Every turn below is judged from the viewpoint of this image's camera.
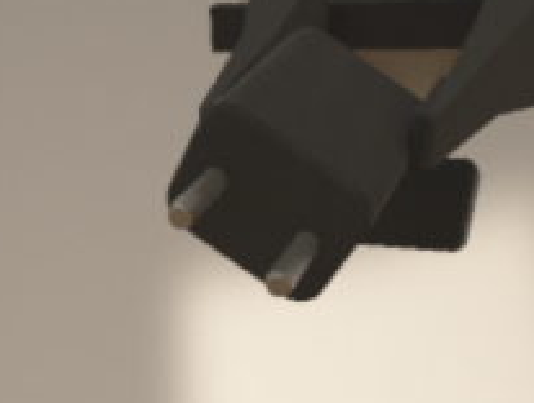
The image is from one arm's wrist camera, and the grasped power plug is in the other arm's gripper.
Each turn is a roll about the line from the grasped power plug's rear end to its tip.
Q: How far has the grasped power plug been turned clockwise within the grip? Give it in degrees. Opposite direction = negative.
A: 31
